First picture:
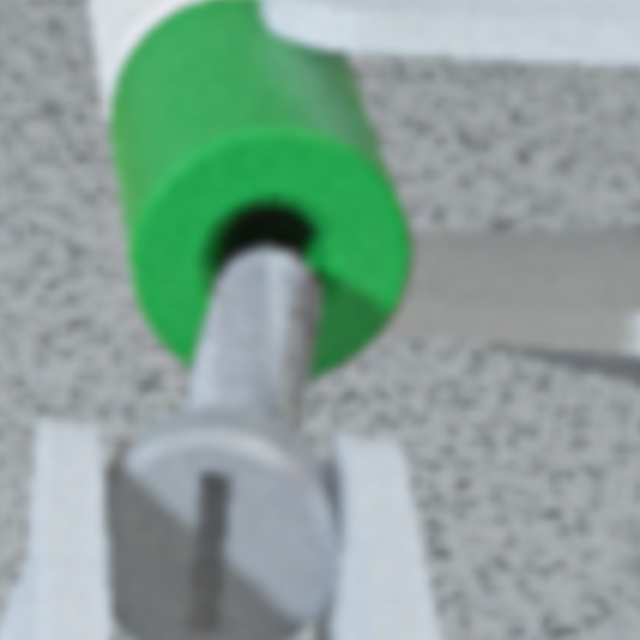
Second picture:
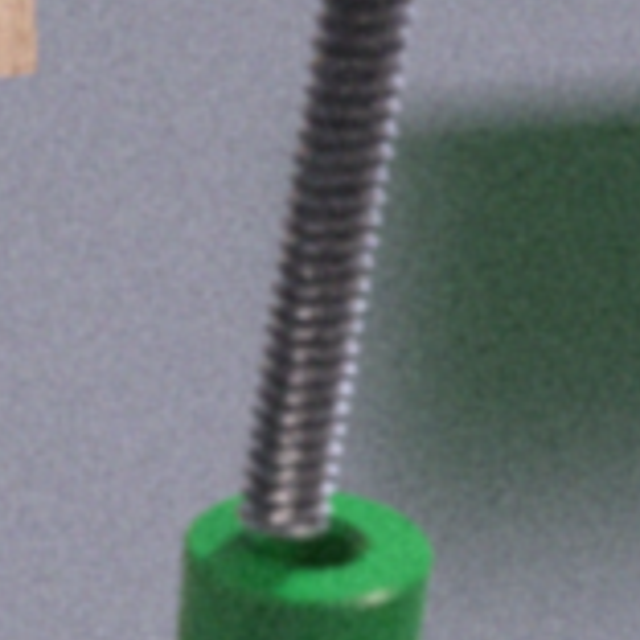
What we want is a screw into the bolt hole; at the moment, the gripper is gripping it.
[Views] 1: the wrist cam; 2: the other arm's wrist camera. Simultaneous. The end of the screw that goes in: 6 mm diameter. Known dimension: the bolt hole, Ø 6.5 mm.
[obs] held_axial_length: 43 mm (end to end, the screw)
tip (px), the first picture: (268, 299)
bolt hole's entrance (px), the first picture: (271, 262)
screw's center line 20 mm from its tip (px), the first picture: (244, 402)
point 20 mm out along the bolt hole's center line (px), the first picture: (304, 394)
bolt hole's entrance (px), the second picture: (307, 541)
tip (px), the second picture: (280, 523)
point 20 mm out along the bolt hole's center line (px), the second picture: (339, 241)
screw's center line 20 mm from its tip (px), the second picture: (332, 207)
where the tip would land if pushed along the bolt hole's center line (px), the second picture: (278, 540)
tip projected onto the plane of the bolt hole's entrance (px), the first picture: (266, 291)
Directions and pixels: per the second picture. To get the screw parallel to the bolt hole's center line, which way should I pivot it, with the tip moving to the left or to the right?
right
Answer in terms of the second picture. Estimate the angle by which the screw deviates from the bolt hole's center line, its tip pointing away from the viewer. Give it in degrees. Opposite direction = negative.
-9
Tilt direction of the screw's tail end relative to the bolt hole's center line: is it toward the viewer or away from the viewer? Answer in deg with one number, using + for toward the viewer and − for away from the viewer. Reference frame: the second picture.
-9
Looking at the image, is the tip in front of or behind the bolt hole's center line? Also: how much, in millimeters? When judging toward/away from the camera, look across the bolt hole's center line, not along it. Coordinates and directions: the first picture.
2 mm behind
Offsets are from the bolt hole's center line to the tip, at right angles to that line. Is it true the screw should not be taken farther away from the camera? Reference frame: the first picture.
Yes
